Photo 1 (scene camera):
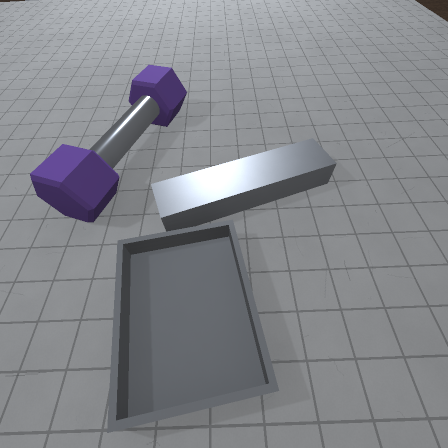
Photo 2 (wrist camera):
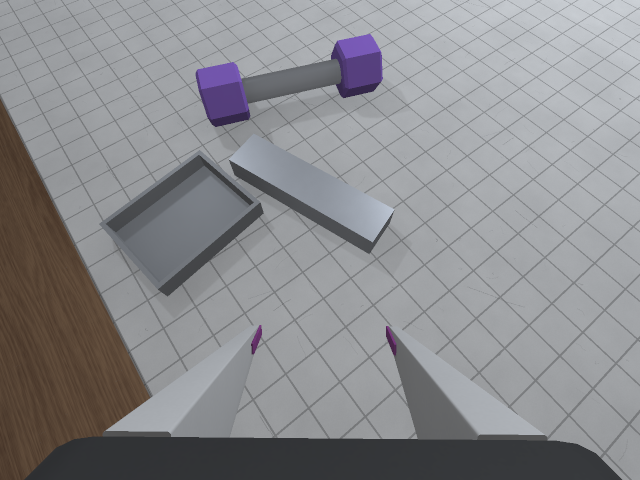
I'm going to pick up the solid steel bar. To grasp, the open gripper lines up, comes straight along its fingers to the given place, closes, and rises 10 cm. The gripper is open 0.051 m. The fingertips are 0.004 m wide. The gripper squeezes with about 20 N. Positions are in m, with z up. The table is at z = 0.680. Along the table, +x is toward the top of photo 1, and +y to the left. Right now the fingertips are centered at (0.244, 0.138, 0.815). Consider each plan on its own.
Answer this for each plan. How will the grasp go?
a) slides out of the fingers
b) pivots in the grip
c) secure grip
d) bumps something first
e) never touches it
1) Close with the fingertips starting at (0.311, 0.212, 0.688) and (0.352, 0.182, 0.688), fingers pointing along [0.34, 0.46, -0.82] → a
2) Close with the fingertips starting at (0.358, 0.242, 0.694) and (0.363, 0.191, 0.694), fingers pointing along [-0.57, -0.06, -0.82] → a
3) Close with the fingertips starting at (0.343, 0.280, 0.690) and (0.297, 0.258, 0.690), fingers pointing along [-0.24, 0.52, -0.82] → c
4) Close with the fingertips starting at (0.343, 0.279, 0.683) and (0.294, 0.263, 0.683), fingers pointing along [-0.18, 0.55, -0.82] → c
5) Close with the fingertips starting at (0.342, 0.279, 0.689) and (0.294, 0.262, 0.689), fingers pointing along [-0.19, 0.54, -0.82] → c
